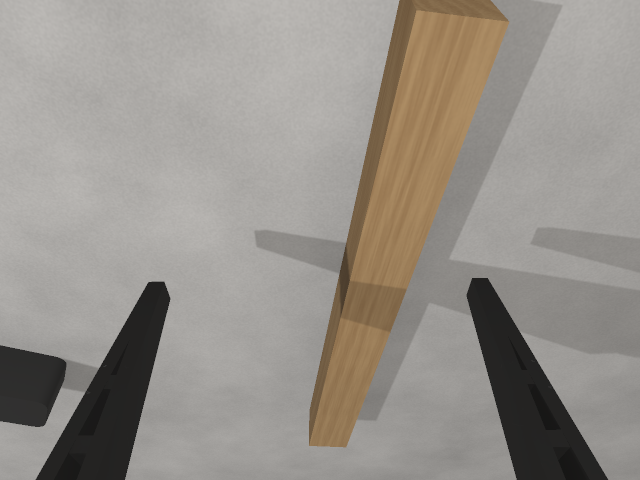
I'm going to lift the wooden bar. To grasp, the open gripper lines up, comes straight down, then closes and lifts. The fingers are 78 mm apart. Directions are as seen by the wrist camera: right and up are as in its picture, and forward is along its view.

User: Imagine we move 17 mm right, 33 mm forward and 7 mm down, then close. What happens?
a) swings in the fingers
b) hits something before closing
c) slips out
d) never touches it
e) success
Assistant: e
